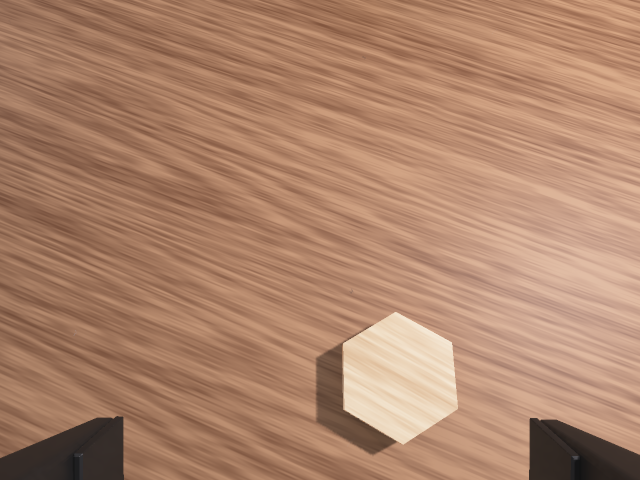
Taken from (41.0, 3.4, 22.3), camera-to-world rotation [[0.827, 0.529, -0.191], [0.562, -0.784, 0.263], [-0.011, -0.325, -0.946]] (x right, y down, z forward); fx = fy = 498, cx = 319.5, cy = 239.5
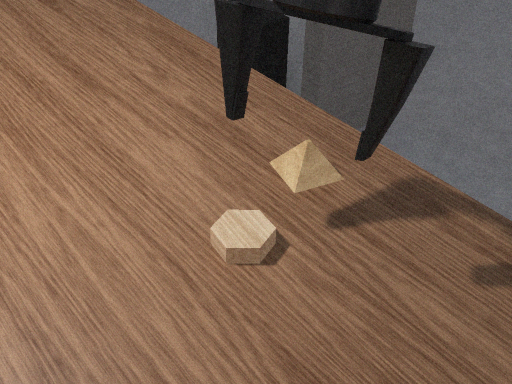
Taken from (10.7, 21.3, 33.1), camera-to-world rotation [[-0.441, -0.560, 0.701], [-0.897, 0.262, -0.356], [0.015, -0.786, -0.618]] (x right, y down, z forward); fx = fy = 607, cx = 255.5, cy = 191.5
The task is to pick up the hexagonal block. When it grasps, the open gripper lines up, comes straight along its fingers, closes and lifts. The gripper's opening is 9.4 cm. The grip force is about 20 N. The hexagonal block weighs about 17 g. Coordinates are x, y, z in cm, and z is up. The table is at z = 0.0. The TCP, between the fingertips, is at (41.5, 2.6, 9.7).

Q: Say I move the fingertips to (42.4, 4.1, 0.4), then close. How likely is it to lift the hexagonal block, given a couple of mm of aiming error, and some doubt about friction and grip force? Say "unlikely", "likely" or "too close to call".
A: too close to call

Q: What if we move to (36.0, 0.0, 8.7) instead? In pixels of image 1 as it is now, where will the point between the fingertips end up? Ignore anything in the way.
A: (94, 411)

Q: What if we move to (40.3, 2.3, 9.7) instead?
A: (276, 436)

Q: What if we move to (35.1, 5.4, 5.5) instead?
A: (218, 262)

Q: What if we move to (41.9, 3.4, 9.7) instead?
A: (358, 431)
